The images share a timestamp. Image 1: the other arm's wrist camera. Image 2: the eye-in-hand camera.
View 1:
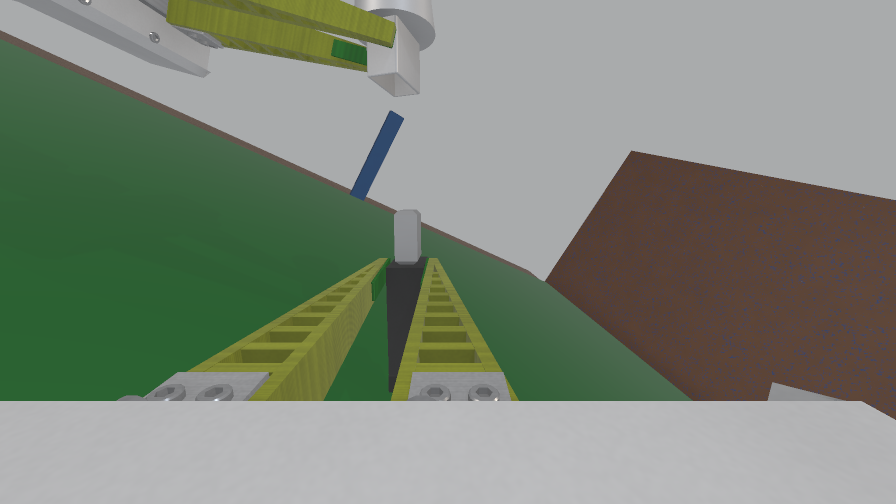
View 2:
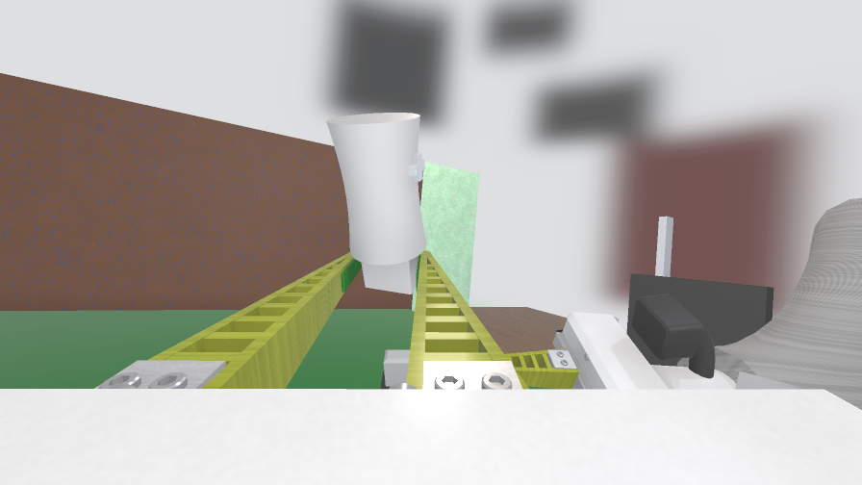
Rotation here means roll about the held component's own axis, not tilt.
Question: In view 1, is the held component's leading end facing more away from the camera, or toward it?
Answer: toward
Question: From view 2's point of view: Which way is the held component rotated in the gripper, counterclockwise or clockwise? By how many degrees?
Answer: clockwise, 18 degrees
